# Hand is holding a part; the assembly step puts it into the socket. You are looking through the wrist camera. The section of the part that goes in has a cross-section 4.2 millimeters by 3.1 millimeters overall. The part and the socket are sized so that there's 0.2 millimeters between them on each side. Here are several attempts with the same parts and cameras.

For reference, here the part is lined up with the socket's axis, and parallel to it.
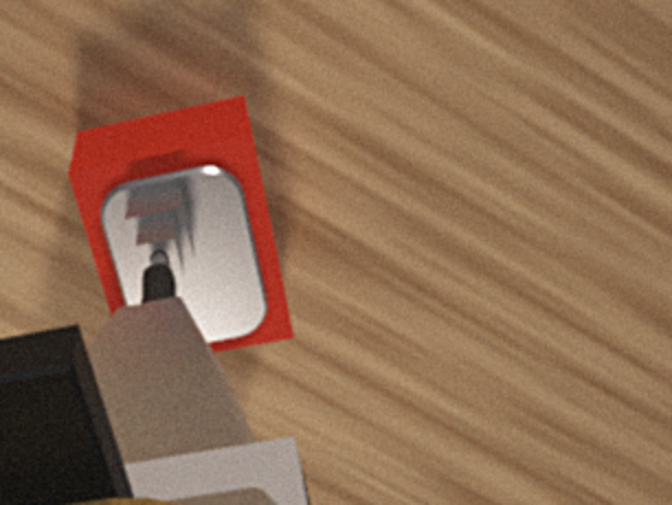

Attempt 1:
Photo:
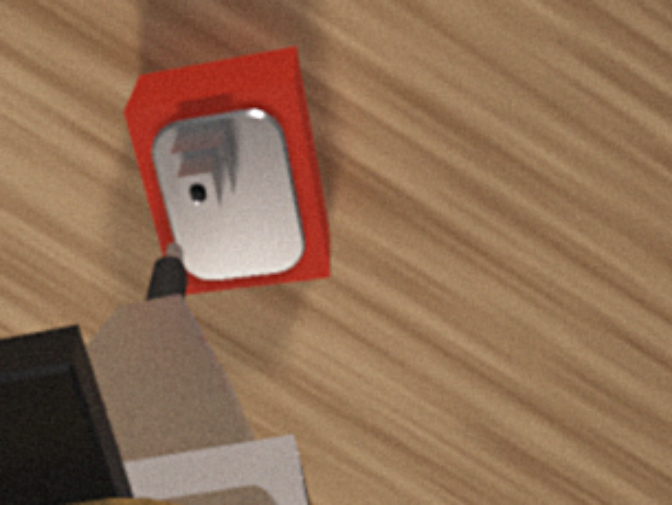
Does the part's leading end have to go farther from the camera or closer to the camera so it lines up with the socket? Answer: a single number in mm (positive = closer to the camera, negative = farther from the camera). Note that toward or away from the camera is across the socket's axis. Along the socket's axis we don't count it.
1.3
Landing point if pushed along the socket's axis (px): (189, 196)
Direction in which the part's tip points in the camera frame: [0.17, -0.52, 0.84]

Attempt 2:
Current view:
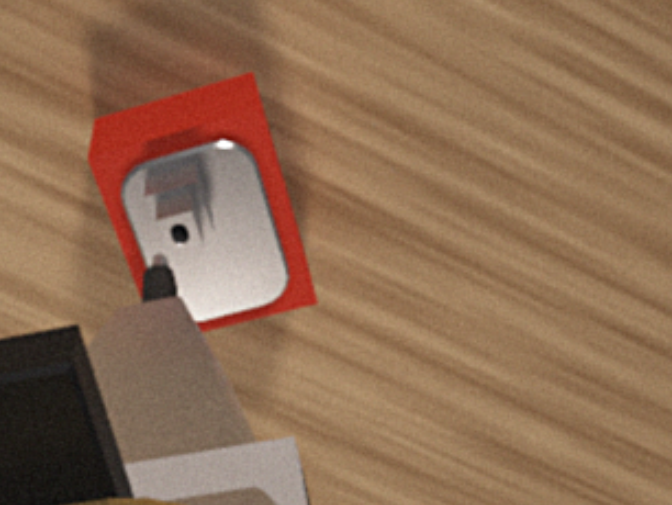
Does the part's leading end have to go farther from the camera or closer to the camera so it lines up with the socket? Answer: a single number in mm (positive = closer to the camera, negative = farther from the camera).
1.2
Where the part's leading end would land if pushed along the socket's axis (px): (161, 239)
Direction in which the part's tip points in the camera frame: [0.05, -0.45, 0.89]

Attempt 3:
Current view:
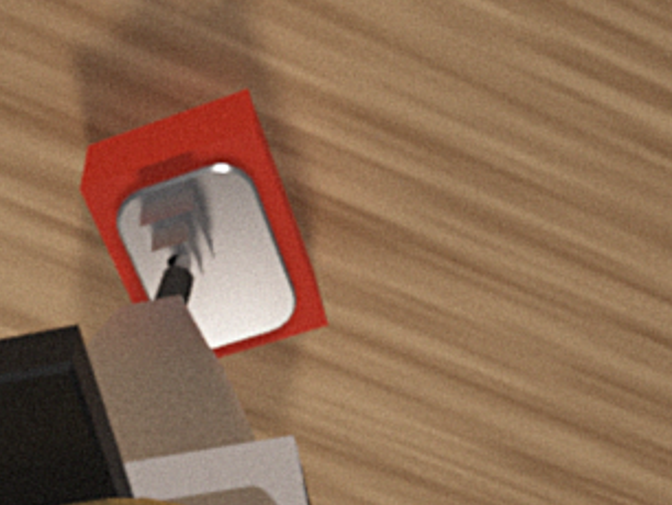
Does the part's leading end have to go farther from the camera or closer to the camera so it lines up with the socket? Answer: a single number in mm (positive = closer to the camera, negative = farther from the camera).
-0.5
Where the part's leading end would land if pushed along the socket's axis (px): (183, 262)
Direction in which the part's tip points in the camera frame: [0.23, -0.45, 0.86]

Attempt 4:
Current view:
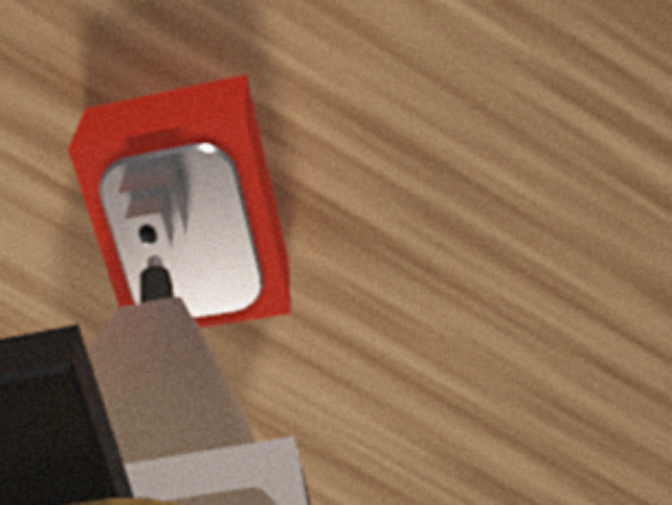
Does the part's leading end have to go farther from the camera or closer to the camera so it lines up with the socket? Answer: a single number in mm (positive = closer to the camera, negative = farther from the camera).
1.4
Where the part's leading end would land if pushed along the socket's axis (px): (159, 243)
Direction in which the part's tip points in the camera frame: [0.01, -0.44, 0.90]

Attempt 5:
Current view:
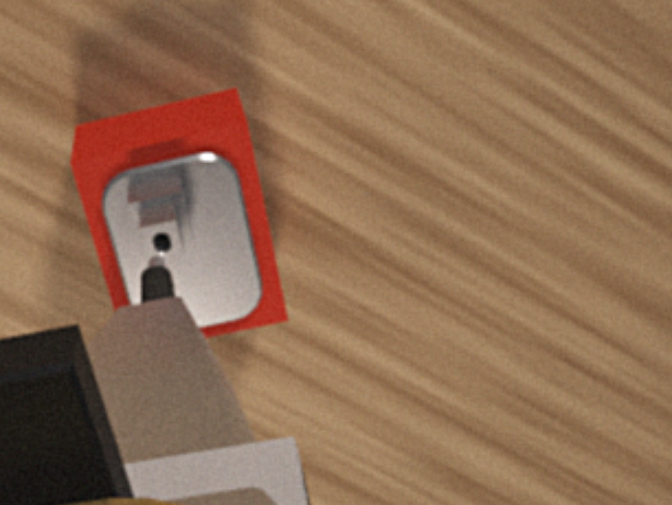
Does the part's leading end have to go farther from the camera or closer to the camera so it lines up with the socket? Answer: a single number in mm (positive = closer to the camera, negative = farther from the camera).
0.3
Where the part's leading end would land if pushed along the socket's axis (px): (156, 244)
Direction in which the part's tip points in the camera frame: [0.03, -0.44, 0.90]

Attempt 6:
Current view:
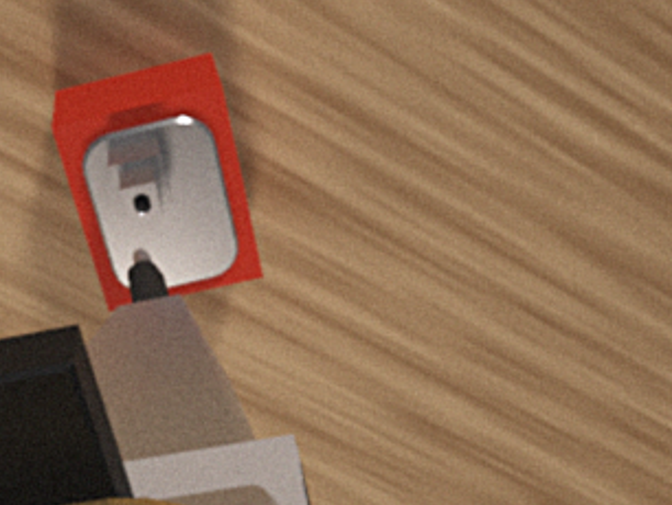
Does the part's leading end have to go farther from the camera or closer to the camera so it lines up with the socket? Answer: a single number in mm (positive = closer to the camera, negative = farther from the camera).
1.7
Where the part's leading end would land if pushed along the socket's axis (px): (137, 211)
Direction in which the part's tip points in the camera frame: [-0.09, -0.48, 0.87]

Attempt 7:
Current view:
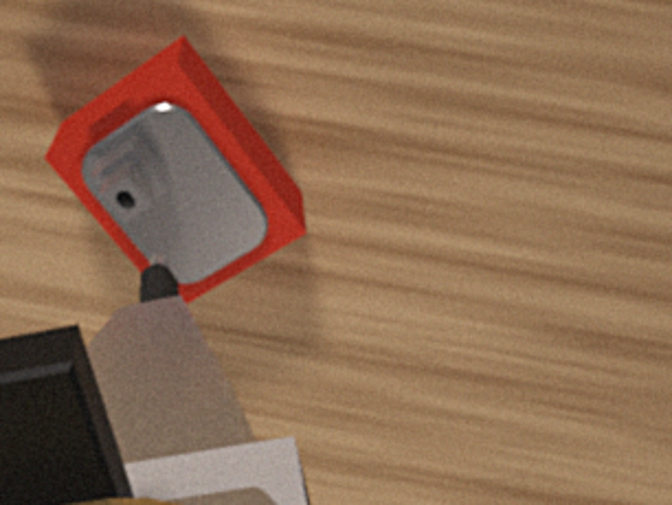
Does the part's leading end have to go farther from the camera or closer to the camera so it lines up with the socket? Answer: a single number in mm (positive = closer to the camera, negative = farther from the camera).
0.8
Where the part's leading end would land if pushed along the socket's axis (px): (168, 213)
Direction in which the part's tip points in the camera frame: [0.05, -0.46, 0.89]
